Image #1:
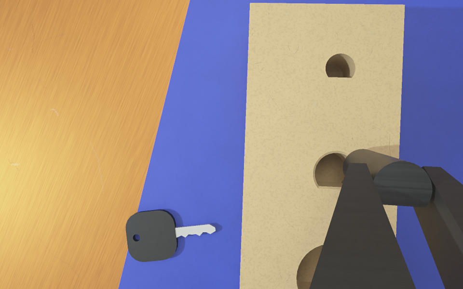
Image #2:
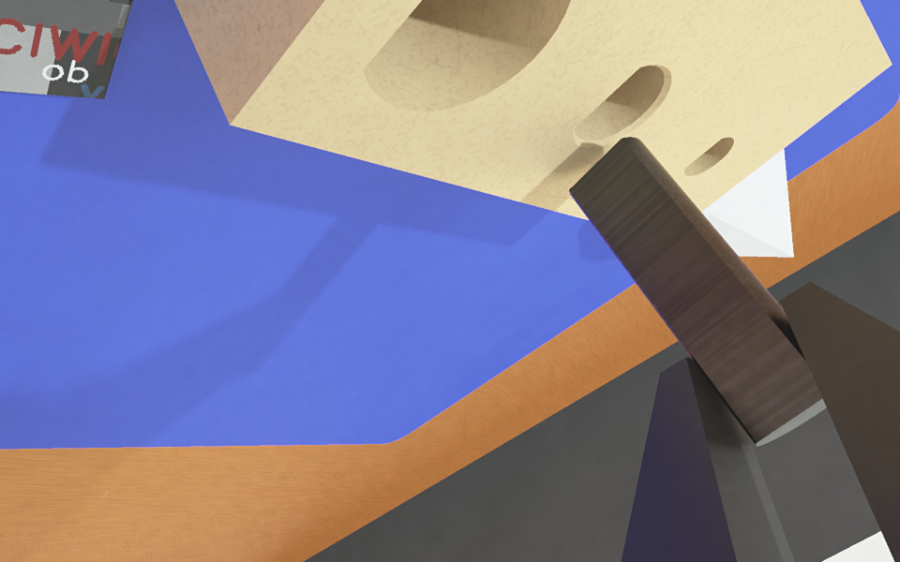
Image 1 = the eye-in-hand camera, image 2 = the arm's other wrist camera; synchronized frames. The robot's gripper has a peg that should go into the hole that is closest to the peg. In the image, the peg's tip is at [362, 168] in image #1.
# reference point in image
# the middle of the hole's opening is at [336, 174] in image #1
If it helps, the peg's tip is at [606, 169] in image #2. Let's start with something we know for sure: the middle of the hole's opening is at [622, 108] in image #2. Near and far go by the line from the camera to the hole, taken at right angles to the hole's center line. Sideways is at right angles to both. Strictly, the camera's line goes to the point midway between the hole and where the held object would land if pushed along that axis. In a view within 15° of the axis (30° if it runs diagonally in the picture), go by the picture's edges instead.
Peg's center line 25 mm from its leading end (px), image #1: [376, 175]
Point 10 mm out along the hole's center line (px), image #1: [341, 175]
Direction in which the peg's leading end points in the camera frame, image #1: [0.13, -0.05, 0.99]
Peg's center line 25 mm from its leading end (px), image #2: [684, 268]
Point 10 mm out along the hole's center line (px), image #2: [651, 148]
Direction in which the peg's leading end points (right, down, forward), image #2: [-0.45, -0.76, 0.47]
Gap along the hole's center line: 5.8 mm
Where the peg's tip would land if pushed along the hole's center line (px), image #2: [591, 147]
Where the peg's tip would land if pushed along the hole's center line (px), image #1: [359, 167]

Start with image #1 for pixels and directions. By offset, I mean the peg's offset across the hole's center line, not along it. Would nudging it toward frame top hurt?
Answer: Yes

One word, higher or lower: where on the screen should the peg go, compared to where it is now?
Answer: lower

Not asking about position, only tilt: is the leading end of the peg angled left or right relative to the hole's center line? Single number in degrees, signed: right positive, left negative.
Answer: 4

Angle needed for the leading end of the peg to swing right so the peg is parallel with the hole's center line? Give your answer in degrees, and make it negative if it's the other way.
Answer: -4

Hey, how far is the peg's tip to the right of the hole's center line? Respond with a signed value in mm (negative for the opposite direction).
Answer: 9.9

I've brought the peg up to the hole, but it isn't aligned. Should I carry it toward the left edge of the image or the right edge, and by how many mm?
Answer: The left edge, 9.9 mm

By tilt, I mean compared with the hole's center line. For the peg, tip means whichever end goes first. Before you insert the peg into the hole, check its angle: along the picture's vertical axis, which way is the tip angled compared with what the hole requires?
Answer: Up

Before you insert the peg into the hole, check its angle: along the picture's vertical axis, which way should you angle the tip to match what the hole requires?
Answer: Down
